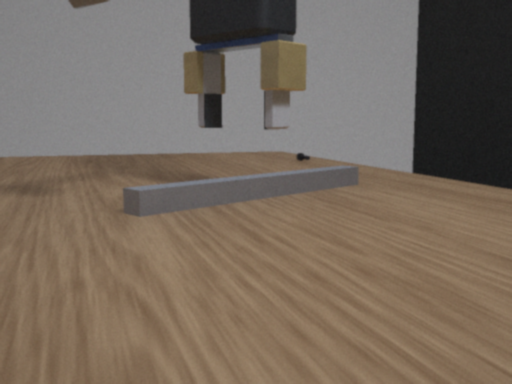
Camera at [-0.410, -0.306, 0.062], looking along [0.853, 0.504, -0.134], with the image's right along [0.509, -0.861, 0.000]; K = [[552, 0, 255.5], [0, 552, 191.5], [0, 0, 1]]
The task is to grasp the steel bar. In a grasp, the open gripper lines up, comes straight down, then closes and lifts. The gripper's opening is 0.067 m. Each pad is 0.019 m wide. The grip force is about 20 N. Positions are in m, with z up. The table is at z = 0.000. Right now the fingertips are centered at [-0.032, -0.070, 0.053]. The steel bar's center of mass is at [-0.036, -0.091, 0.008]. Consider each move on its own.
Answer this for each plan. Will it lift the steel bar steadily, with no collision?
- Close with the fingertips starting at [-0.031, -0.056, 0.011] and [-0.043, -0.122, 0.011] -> Yes
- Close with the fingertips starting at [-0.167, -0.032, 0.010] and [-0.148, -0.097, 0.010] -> No
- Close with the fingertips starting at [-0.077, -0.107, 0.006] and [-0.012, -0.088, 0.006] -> No
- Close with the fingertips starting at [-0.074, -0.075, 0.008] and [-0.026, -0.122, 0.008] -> No
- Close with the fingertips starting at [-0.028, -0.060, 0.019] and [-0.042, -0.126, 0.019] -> No
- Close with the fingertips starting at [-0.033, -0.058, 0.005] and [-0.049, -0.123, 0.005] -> Yes
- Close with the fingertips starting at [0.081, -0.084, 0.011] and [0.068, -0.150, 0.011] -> No
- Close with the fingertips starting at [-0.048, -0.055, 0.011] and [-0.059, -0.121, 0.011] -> Yes
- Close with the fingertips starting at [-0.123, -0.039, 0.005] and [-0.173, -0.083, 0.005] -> No
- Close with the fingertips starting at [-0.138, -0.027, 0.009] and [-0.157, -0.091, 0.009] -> No
